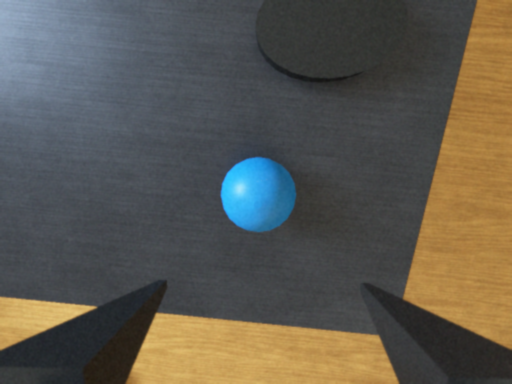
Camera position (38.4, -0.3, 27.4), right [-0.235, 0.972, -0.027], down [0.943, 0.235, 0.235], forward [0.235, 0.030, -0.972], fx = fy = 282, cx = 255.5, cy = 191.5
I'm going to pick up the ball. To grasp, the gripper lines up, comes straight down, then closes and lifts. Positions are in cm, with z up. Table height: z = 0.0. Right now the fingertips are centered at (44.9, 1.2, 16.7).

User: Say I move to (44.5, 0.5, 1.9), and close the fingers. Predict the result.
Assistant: It's held firmly, and lifts cleanly.

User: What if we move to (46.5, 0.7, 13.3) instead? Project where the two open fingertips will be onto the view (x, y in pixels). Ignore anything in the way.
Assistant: (173, 273) and (321, 276)

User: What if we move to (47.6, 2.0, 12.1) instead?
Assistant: (197, 283) and (332, 285)

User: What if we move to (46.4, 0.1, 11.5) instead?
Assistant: (173, 255) and (306, 256)

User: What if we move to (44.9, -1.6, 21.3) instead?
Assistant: (3, 355) and (313, 362)
